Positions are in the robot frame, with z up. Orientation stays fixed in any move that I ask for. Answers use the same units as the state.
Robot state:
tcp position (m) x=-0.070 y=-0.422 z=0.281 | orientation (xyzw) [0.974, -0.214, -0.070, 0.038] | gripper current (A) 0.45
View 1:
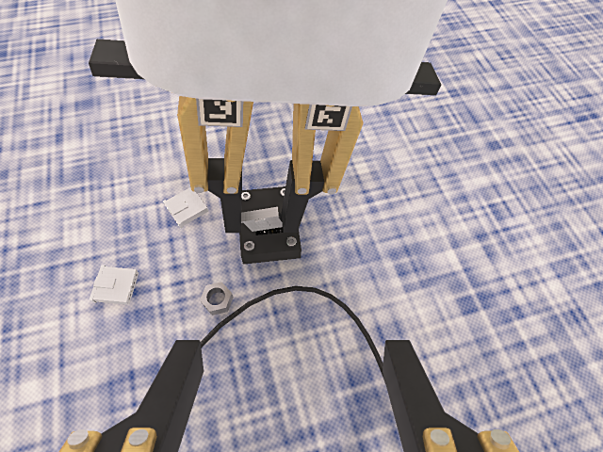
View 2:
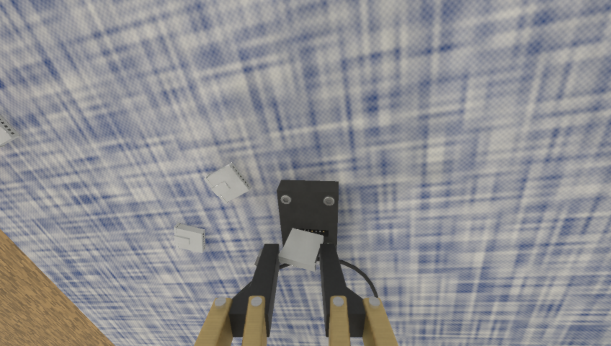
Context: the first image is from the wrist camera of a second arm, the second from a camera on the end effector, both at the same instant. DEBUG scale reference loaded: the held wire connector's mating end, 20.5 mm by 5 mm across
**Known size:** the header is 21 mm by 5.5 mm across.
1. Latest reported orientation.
[0.974, -0.214, -0.070, 0.038]
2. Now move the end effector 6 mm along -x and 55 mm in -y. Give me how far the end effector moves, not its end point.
x=-0.006 y=-0.055 z=0.000
